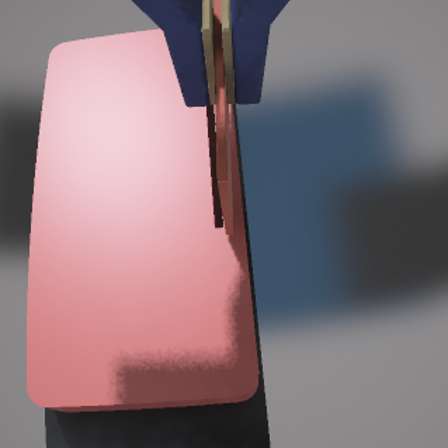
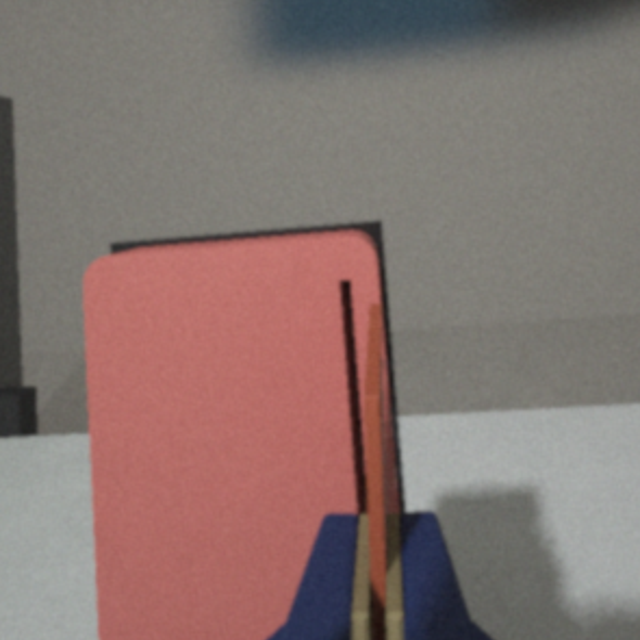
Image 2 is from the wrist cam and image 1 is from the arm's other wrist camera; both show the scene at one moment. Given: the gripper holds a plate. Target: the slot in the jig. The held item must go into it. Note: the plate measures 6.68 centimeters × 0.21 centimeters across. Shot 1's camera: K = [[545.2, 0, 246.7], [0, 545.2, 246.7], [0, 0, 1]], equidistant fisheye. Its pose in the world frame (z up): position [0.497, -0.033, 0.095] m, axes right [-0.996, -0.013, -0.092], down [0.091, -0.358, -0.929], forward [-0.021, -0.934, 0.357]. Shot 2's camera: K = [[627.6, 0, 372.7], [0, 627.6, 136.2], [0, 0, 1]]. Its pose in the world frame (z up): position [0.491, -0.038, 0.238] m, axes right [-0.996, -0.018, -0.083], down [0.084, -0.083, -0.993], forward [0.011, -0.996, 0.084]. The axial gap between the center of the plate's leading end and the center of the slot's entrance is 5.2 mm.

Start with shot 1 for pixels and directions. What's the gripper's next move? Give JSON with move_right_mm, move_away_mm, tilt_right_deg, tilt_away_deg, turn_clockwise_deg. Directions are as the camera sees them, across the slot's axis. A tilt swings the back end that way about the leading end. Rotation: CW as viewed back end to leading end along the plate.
{"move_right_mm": -4.3, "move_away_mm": 3.3, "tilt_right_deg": 0, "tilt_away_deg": 7, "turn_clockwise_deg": -3}
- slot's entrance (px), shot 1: x=211, y=125
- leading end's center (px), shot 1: x=226, y=123
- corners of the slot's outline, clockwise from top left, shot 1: x=202, y=44, x=209, y=43, x=223, y=225, x=214, y=226
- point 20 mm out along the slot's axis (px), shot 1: x=206, y=84
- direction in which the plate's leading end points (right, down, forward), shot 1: [0.01, 0.25, 0.97]
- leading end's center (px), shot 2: x=381, y=475
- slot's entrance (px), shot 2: x=358, y=448
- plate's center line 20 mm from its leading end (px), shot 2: x=380, y=546
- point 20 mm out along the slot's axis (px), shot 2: x=353, y=496
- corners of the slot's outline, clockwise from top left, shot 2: x=339, y=282, x=350, y=281, x=377, y=621, x=365, y=622
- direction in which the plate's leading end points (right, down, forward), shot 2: [0.01, -0.04, 1.00]
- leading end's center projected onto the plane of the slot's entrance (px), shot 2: x=381, y=463
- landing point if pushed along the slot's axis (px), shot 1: x=226, y=132
